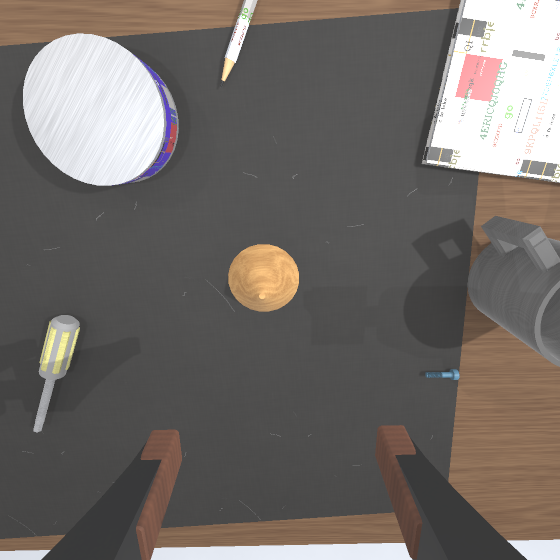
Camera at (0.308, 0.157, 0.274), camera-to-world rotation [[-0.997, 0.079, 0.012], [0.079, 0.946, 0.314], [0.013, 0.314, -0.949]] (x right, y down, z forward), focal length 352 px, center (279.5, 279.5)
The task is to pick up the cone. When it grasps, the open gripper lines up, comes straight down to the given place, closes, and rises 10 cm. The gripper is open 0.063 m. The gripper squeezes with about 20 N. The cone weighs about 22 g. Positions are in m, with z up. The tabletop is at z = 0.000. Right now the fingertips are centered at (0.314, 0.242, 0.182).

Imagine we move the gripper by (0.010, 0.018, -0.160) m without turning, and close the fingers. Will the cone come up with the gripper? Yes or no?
No
